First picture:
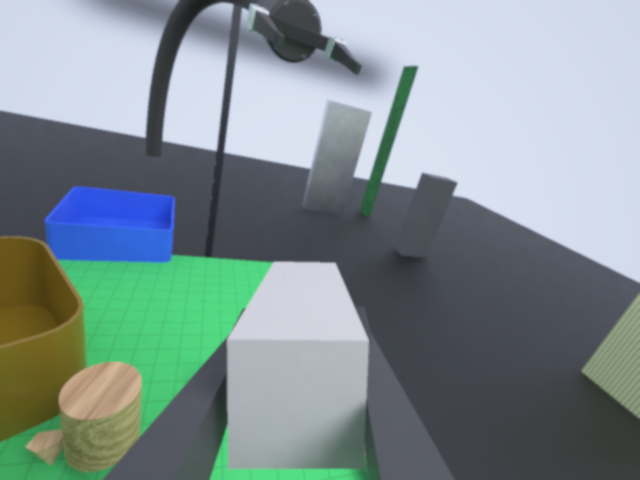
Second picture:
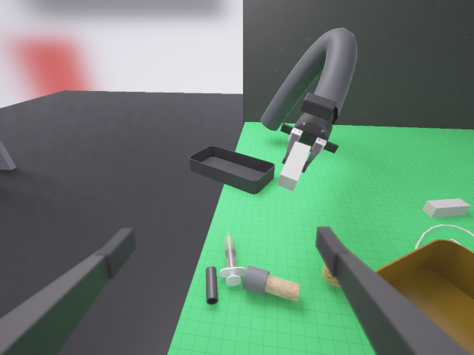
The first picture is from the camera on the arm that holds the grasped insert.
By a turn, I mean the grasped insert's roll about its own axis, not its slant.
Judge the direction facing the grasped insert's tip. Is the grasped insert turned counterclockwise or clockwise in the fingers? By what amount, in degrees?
Counterclockwise, 2.4°
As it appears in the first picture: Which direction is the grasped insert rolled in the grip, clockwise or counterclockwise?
Clockwise
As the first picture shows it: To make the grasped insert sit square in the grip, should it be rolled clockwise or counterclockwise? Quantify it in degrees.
Counterclockwise, 2.4°
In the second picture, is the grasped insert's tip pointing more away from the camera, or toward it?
Toward
